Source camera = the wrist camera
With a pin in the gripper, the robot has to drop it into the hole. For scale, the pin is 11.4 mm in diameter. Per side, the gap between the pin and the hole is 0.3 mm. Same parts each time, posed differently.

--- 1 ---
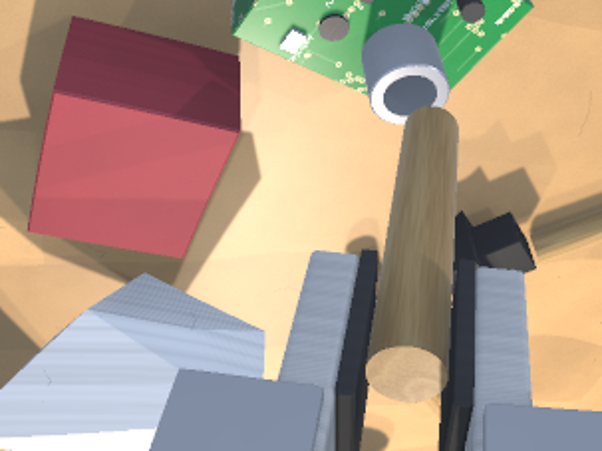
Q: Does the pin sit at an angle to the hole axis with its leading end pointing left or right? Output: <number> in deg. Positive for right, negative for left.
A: 10.4
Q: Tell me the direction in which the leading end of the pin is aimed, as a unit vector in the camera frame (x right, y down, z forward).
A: [0.06, -0.62, 0.78]

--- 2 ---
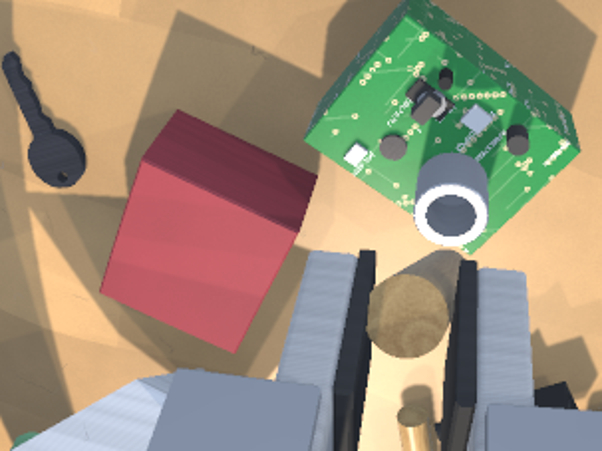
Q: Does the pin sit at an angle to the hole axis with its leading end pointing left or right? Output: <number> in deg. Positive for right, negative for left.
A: 4.0
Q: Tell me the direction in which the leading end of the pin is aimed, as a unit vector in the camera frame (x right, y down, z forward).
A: [0.10, -0.05, 0.99]

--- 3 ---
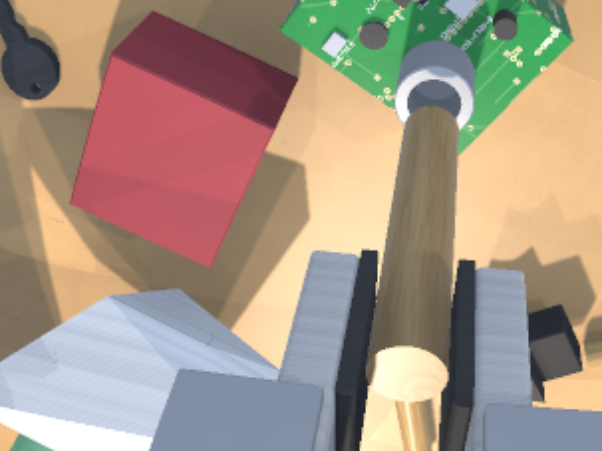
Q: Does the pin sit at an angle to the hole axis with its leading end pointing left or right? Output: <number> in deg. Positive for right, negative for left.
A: 0.0
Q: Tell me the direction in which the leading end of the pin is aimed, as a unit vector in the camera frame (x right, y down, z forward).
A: [0.06, -0.62, 0.78]

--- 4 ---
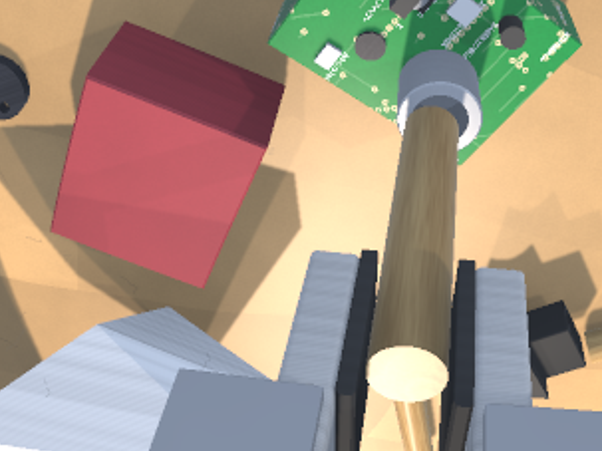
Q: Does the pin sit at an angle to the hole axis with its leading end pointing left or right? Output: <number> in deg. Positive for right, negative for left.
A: 3.5
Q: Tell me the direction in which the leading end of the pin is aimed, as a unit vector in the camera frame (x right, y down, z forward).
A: [0.06, -0.62, 0.78]

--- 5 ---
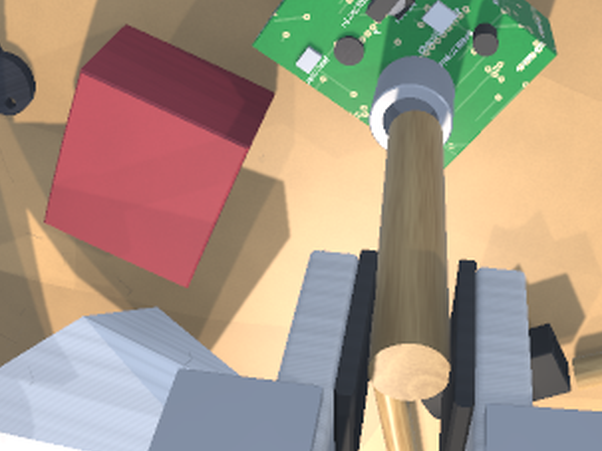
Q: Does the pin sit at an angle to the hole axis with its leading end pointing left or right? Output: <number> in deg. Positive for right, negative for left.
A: -2.9
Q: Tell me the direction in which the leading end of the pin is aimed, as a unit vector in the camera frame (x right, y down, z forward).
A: [0.00, -0.61, 0.80]

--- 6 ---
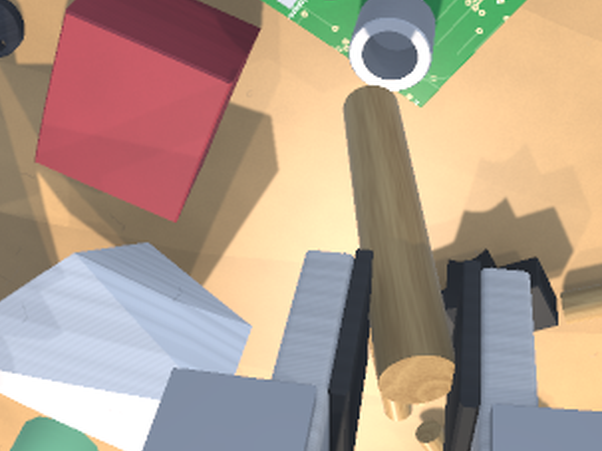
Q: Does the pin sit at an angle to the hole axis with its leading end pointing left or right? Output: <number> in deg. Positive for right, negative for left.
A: -12.2
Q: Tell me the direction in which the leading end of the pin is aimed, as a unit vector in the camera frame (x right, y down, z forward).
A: [-0.15, -0.69, 0.71]

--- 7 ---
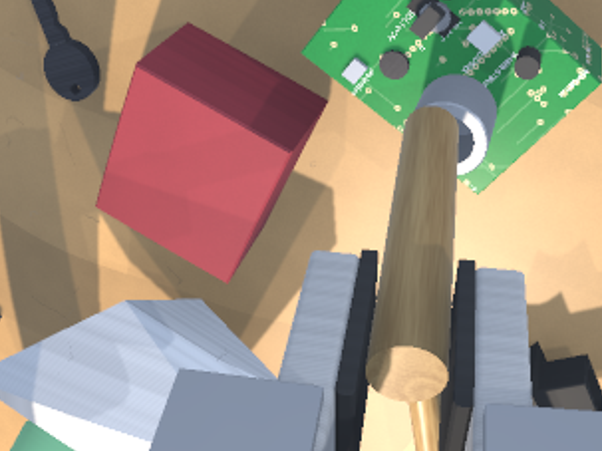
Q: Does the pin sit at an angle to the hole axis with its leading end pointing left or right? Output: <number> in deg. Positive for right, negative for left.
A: -8.5
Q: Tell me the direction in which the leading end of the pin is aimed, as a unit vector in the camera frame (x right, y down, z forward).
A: [0.06, -0.62, 0.78]

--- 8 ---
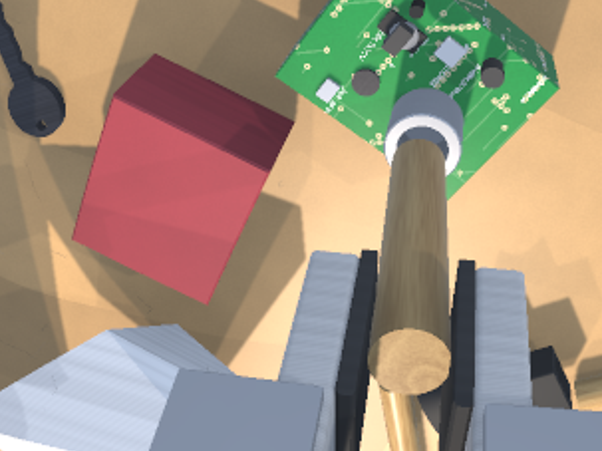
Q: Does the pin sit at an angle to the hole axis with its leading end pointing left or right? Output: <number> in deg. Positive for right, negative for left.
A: -2.7
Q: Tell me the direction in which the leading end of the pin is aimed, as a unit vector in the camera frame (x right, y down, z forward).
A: [0.01, -0.50, 0.87]
